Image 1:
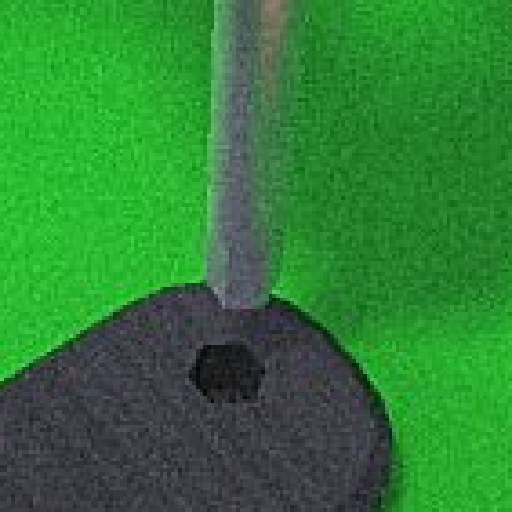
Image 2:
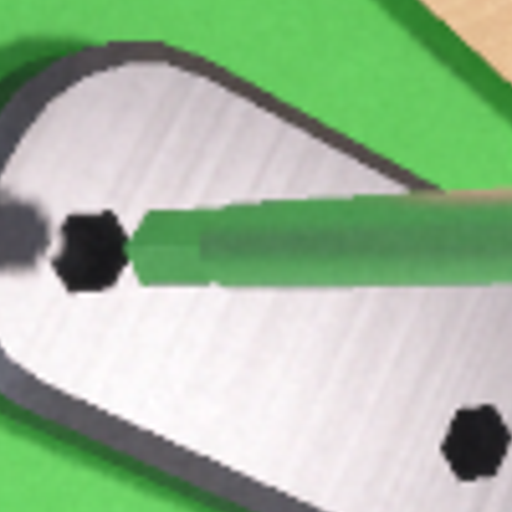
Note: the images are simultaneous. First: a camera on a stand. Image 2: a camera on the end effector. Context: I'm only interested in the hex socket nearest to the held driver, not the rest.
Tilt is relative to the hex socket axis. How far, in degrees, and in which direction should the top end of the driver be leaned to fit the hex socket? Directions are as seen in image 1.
3° to the right

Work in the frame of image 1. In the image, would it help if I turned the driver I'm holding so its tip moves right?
No

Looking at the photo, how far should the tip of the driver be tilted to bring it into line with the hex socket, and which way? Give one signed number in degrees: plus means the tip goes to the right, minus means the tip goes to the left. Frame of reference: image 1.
-3°

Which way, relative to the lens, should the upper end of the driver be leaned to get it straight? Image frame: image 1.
Away from the lens

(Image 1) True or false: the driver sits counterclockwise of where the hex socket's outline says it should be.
False.
